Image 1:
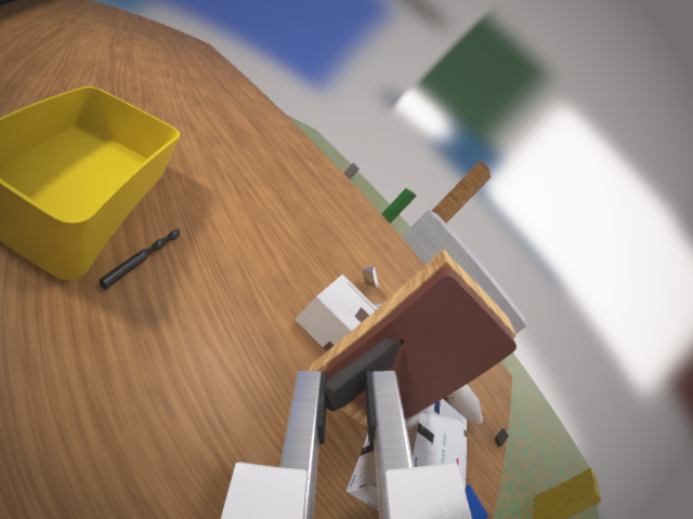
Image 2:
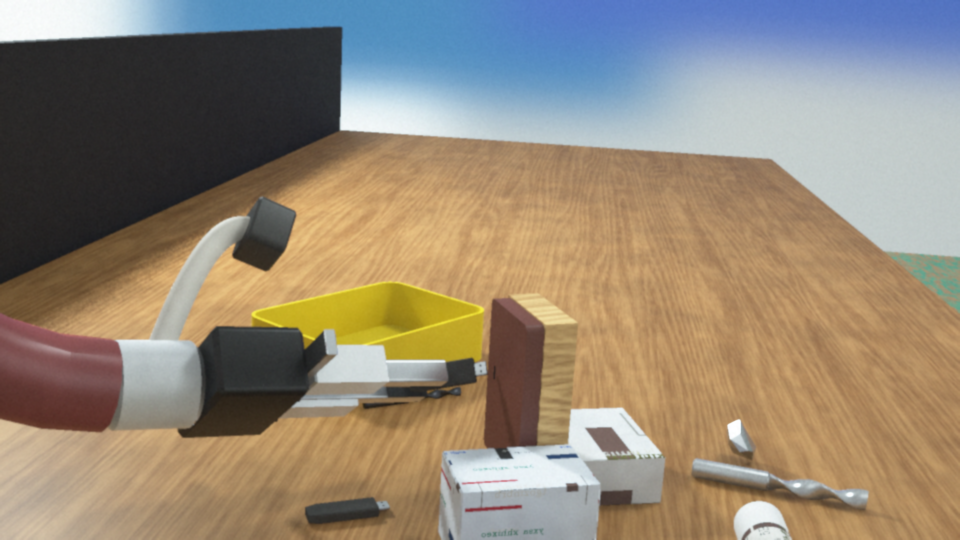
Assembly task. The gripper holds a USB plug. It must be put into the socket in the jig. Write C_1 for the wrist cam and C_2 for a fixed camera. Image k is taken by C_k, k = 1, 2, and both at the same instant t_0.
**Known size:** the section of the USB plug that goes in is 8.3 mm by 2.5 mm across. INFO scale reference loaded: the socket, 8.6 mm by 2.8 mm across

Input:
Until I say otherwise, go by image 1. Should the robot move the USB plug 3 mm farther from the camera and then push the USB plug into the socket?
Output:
Not yet. Swing the USB plug's tail end 27° right and 2° farther from the camera, pivoting on its tip. Turn it 40° clockwise, as seen from its tail end. Then make that move, and push it straight in.
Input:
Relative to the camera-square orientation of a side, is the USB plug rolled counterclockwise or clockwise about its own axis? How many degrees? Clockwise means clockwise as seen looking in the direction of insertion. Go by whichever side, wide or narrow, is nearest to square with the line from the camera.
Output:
34° counterclockwise
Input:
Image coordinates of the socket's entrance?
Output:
(397, 344)
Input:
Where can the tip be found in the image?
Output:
(397, 345)
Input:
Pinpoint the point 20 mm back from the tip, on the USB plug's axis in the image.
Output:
(372, 365)
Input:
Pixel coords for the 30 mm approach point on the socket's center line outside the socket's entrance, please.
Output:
(390, 388)
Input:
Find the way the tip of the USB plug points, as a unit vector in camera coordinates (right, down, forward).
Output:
[0.65, -0.21, 0.73]
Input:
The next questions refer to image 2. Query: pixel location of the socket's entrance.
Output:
(494, 372)
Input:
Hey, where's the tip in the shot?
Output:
(486, 368)
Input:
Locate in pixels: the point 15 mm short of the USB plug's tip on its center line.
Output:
(461, 372)
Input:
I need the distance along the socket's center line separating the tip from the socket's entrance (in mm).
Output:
4
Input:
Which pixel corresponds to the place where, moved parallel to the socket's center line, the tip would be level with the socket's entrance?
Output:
(493, 367)
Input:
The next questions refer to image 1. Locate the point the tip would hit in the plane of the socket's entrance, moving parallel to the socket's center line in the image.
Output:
(398, 340)
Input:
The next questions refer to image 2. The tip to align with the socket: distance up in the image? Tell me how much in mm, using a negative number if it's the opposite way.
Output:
-3
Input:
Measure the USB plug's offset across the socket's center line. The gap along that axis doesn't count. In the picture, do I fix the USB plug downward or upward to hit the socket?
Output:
Fix it downward in the picture.
